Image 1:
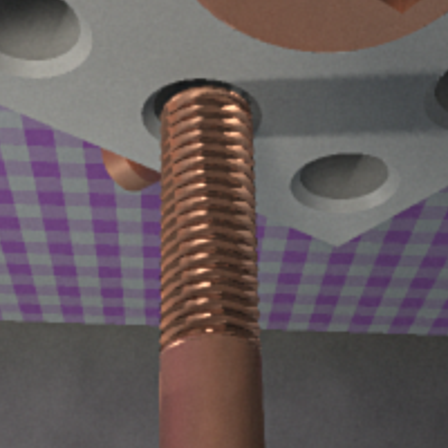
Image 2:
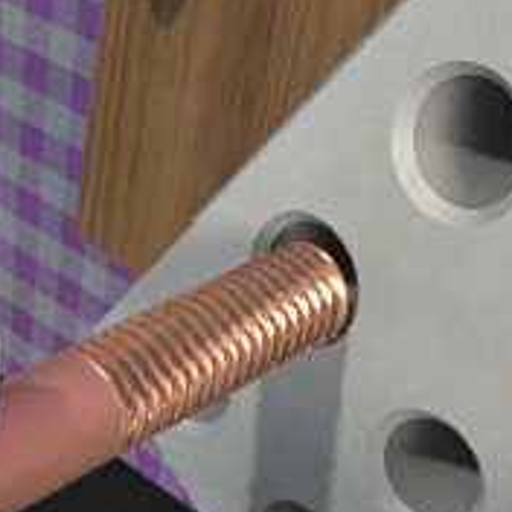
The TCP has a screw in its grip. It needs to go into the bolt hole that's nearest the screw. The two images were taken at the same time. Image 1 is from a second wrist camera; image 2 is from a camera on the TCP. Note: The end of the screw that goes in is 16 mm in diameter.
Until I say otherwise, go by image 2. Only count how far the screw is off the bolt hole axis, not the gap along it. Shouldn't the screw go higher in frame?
Yes
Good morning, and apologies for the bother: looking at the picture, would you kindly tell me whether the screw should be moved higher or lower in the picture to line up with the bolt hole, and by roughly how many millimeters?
Higher, by 1.7 mm
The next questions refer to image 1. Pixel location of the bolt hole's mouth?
[201, 117]
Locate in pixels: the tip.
[206, 113]
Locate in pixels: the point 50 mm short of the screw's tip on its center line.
[211, 383]
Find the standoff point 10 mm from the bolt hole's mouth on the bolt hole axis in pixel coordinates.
[200, 166]
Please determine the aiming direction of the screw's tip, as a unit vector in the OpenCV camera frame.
[-0.01, -0.91, 0.42]
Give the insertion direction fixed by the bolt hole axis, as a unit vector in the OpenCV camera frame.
[0.02, -0.92, 0.40]
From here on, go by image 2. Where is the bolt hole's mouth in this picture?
[302, 280]
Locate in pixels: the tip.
[307, 291]
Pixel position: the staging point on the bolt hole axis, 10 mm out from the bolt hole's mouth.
[257, 301]
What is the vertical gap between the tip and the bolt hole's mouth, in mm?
0.4 mm
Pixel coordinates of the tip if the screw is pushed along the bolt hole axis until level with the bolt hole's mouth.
[309, 290]
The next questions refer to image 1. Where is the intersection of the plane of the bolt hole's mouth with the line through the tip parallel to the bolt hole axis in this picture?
[206, 111]
